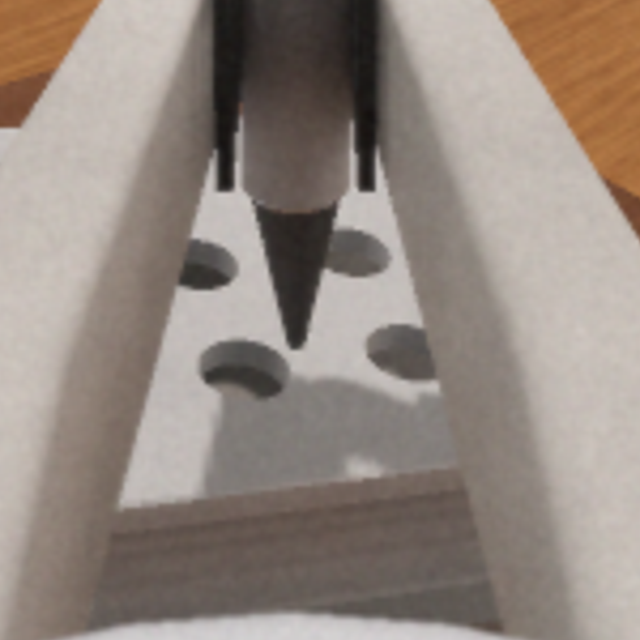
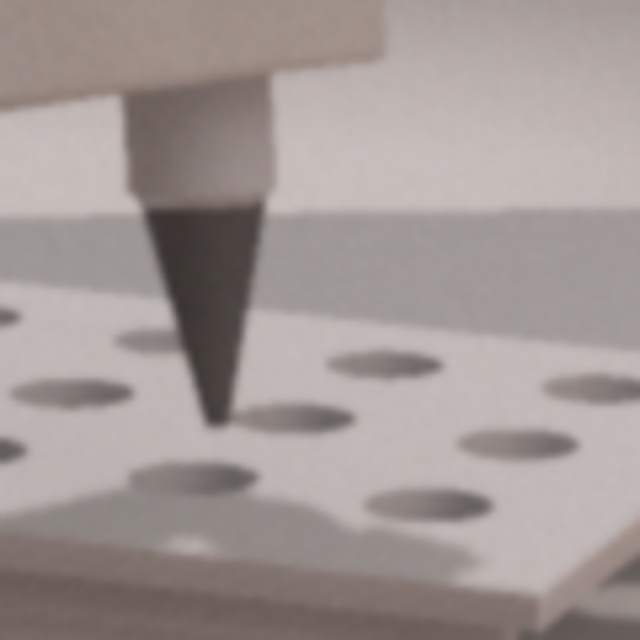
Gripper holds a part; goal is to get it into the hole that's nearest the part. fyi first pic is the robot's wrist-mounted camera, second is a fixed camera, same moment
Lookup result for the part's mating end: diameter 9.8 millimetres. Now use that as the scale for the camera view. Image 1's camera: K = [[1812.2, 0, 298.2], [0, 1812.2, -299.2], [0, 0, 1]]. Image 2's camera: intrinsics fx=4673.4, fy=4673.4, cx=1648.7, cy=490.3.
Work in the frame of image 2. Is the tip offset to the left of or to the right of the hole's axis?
right
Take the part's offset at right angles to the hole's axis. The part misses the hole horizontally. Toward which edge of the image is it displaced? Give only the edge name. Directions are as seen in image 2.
right
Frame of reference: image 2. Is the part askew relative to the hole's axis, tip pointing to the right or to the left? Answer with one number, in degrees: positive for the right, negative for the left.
3
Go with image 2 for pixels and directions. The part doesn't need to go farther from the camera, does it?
Yes, it does.
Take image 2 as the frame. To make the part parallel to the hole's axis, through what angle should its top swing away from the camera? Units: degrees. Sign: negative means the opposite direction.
-8
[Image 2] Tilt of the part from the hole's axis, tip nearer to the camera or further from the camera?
nearer
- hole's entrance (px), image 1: (244, 369)
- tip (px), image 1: (296, 344)
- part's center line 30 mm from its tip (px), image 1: (295, 87)
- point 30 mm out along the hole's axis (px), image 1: (279, 128)
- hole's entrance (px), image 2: (193, 478)
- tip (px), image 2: (217, 427)
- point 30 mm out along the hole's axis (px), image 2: (192, 116)
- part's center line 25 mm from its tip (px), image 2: (198, 116)
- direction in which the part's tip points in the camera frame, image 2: [0.01, 0.99, 0.16]
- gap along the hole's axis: 5.8 mm
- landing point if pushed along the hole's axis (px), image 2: (217, 496)
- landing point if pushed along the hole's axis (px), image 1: (289, 389)
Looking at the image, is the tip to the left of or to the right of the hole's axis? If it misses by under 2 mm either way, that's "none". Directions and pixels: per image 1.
right
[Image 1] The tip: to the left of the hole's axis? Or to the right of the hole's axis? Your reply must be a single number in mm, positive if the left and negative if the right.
-5.2
